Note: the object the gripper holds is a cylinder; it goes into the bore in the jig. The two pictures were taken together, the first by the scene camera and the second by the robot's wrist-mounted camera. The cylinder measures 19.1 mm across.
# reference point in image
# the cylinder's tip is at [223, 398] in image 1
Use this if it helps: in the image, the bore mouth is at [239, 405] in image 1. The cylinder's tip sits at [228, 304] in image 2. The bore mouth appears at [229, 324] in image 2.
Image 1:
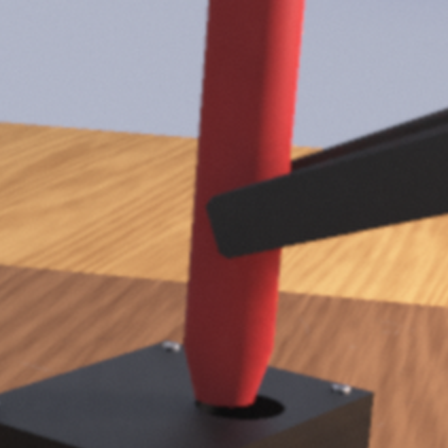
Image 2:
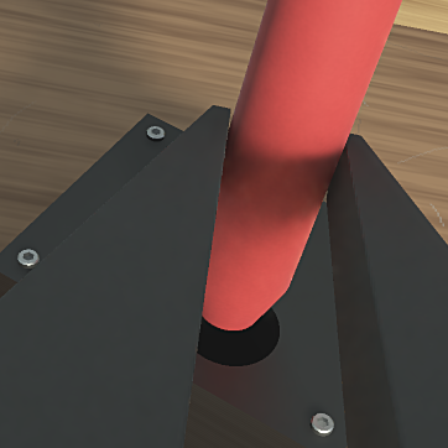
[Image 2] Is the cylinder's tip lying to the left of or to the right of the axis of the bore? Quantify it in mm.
1.3 mm left
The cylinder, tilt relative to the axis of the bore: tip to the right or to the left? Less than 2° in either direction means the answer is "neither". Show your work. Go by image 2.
Tip at [228, 304]
50 mm back along its center line: [295, 109]
If it were straight, that would be at [280, 105]
The difference has a component of 16.1 px to the right
At about 6.14 px/mm, that's 16.1 / 6.14 = 2.6 mm
Its tail end leans asin(2.6 / 50) = 3° that way, so its tip points to the left
Answer: left
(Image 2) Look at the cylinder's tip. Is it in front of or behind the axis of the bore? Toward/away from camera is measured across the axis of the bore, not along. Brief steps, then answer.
Image 2: tip at [228, 304], bore at [229, 324]
Image 1: tip at [223, 398], bore at [239, 405]
Let g be the gap along the axis, d the offset away from image 2's camera, and s the offset to the right in image 2
s ≈ -1.3 mm
In image 2 it looks 3.5 mm out along the axis: 0.64 g + 0.77 d = 3.5
In image 1 it looks 1.4 mm out along the axis: 0.95 g + 0.09 d + 0.29 s = 1.4
Solving: g = 1.6 mm, d = 3.2 mm
Answer: behind
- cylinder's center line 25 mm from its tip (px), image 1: [233, 283]
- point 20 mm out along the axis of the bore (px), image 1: [246, 315]
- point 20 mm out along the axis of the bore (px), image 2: [249, 252]
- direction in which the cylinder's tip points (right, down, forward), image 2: [-0.23, 0.75, 0.62]
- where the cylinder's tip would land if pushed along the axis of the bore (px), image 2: [226, 309]
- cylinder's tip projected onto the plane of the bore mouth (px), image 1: [223, 405]
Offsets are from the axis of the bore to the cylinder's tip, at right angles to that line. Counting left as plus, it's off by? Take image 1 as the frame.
3.6 mm
